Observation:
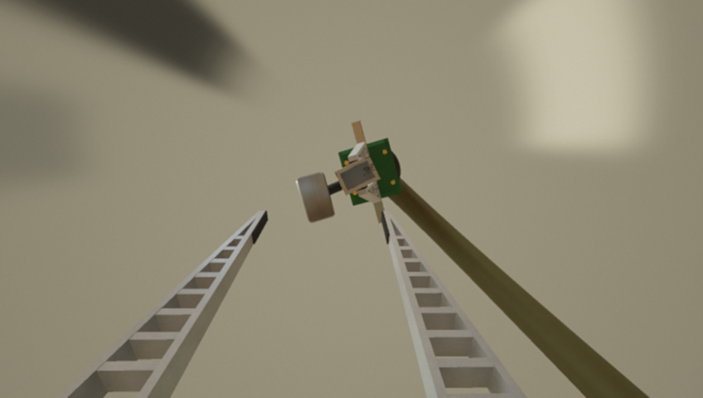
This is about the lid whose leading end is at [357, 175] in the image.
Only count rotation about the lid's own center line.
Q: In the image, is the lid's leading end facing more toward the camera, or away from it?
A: toward
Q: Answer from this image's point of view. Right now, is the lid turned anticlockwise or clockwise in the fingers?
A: anticlockwise
